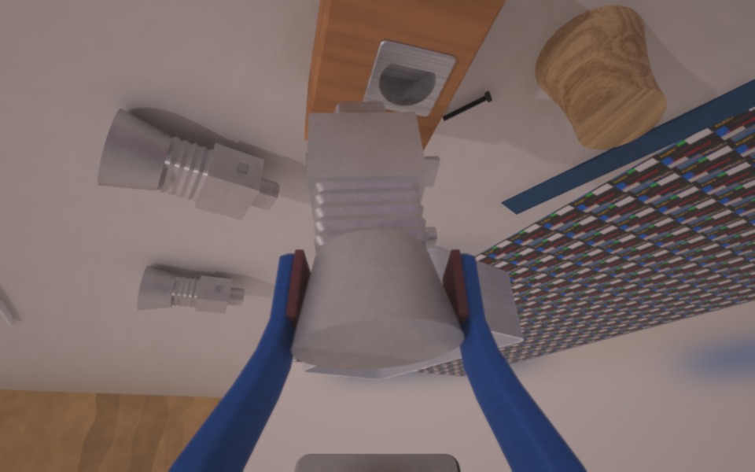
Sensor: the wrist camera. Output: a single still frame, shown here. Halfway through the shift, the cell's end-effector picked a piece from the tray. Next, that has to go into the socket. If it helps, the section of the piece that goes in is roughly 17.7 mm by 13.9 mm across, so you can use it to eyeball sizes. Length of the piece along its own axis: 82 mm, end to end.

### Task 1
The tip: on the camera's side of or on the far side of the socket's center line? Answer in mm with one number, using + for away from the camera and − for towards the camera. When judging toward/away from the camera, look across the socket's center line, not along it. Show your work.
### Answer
Tip at (360,113), socket at (407,83)
Gap along the axis ≈ 11.2 mm
Pushed straight in, it lands at (359,91)
Its miss has a component of 3.7 px away from the camera
Scale that way ≈ 2.33 px/mm
Offset = 3.7 / 2.33 = 1.6 mm
Answer: 1.6

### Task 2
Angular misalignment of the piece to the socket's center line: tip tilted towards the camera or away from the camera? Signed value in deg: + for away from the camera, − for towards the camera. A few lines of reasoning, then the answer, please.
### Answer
If it were straight, the piece would be seen about 42° from end-on
It's seen about 39° from end-on
Its rear end leans 42 - 39 = 3° towards the camera, so its tip points away from the camera
Answer: 3

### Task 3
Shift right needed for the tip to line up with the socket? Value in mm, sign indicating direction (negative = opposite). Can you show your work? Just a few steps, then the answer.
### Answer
Tip at (360,113), socket at (407,83)
Gap along the axis ≈ 11.2 mm
Pushed straight in, it lands at (359,91)
Its miss has a component of 48.2 px left
Scale that way ≈ 2.79 px/mm
Offset = 48.2 / 2.79 = 17.3 mm
Answer: 17.3

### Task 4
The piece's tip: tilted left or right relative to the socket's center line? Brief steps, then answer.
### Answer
Tip at (360,113)
50 mm back along its center line: (369,233)
If it were straight, that would be at (363,237)
The difference has a component of 6.8 px right
At about 3.58 px/mm, that's 6.8 / 3.58 = 1.9 mm
Its rear end leans asin(1.9 / 50) = 2° that way, so its tip points left
Answer: Left

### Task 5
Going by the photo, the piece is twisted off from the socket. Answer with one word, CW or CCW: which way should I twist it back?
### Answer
CW

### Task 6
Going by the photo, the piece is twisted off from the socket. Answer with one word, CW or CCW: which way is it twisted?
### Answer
CCW

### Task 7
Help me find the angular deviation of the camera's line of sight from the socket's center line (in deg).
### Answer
39°

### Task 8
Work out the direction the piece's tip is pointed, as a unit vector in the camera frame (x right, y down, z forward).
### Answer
[-0.08, -0.84, 0.54]
